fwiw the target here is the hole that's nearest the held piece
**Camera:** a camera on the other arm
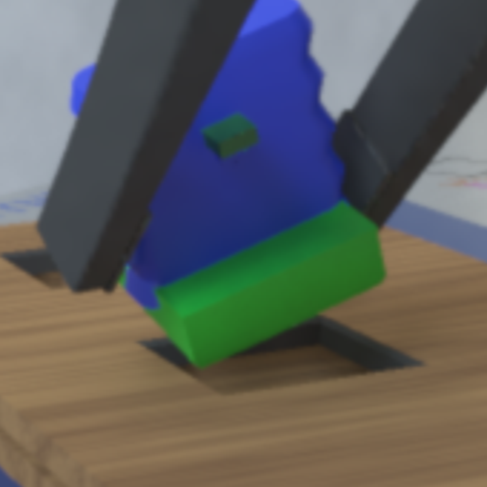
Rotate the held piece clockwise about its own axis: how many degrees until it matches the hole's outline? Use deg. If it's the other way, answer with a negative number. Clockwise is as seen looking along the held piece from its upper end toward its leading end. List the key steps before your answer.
Across its leading end, its midline runs from [161, 327] to [334, 246]
Matched to the hole, that would run from [162, 328] to [332, 245]
So it's rolled about 2° clockwise
So: -2
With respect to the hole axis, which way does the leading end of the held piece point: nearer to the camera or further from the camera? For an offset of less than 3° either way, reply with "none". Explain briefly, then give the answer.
If it were straight, the held piece would be seen about 76° from end-on
It's seen about 59° from end-on
Its upper end leans 76 - 59 = 17° nearer to the camera, so its leading end points further from the camera
So: further
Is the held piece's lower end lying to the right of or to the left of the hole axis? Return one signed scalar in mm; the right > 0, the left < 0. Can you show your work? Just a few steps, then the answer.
Leading end at [248, 286], hole at [276, 352]
Gap along the axis ≈ 11.5 mm
Pushed straight in, it lands at [248, 360]
Its miss has a component of 28.2 px to the left
Scale that way ≈ 6.55 px/mm
Offset = 28.2 / 6.55 = 4.3 mm
So: -4.3
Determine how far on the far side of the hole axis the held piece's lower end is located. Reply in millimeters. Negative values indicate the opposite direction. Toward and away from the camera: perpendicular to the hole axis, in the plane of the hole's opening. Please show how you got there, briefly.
Leading end at [248, 286], hole at [276, 352]
Gap along the axis ≈ 11.5 mm
Pushed straight in, it lands at [248, 360]
Its miss has a component of 7.1 px nearer to the camera
Scale that way ≈ 1.8 px/mm
Offset = 7.1 / 1.8 = 3.9 mm
So: -3.9
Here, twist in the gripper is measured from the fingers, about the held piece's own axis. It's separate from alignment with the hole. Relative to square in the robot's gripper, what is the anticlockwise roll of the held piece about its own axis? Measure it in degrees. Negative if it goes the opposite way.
-12
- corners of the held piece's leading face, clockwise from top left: [124, 288], [291, 211], [381, 284], [200, 369]
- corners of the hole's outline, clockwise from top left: [142, 341], [320, 316], [419, 364], [226, 393]
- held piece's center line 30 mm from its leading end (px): [202, 109]
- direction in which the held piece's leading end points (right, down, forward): [0.30, 0.74, 0.60]
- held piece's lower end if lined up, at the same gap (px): [276, 279]
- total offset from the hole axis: 5.9 mm
